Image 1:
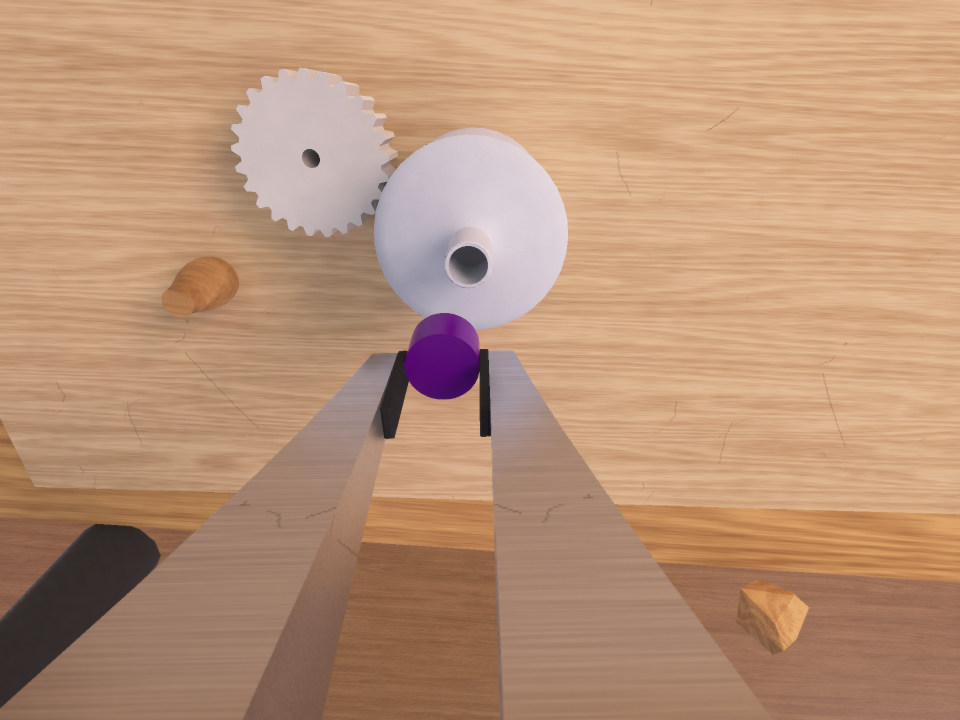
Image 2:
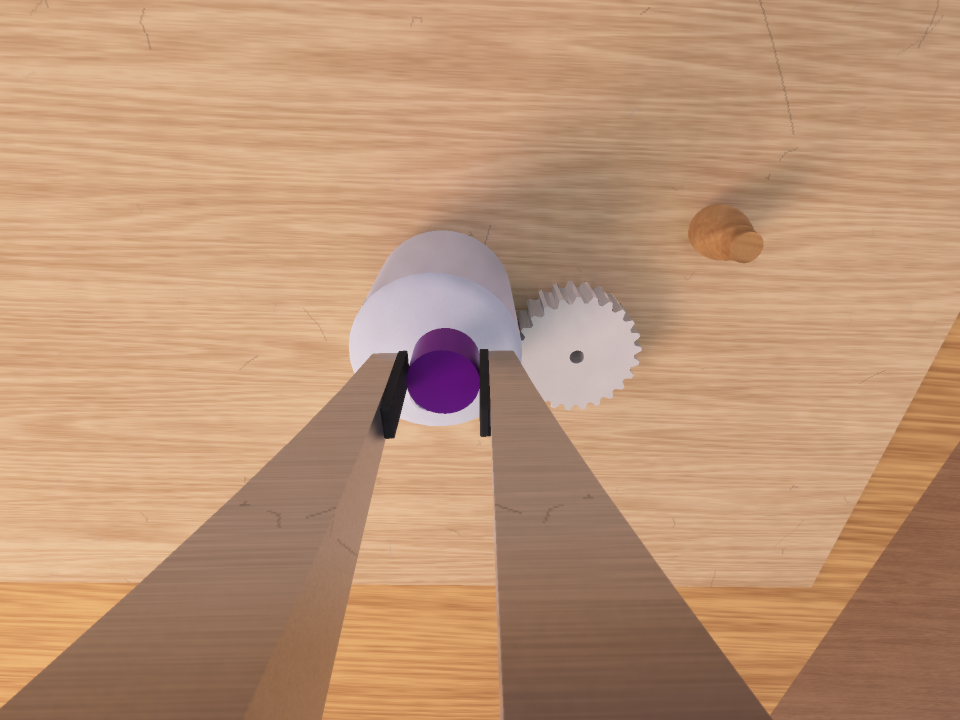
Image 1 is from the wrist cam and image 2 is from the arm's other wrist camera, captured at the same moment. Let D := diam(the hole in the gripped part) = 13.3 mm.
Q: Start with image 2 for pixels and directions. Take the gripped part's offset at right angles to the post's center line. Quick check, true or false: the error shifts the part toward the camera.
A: True

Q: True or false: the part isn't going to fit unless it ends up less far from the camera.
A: False

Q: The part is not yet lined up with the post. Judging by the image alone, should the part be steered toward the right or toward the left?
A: Toward the left

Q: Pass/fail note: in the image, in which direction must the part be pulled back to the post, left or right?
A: Left
